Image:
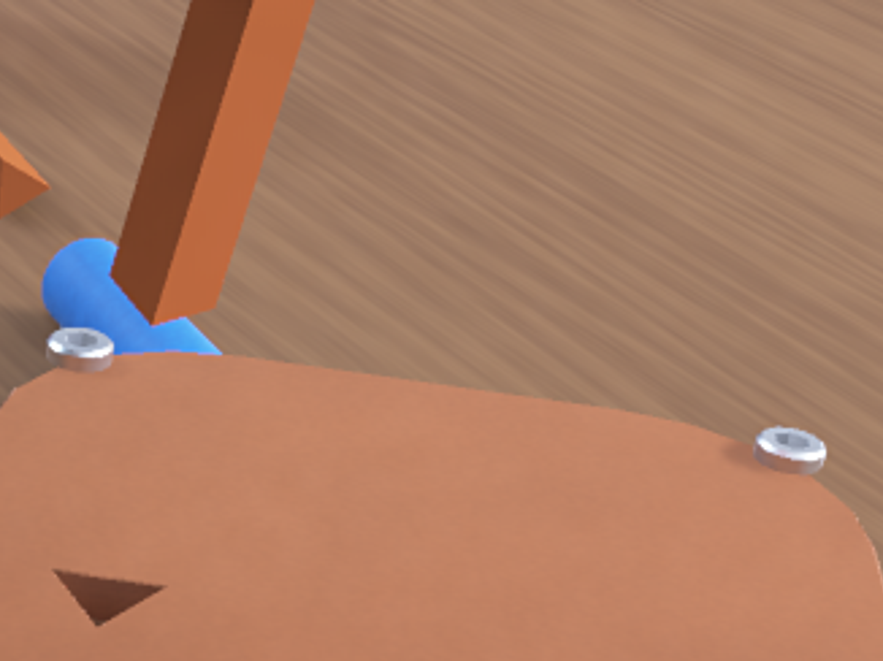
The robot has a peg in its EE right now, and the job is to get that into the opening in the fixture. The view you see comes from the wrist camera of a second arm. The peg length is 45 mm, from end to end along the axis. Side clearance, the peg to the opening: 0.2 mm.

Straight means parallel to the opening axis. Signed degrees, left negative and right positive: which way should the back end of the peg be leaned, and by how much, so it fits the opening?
-9.6°
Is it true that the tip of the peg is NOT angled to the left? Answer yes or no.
no
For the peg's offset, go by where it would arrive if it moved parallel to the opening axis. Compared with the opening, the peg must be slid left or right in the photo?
Left
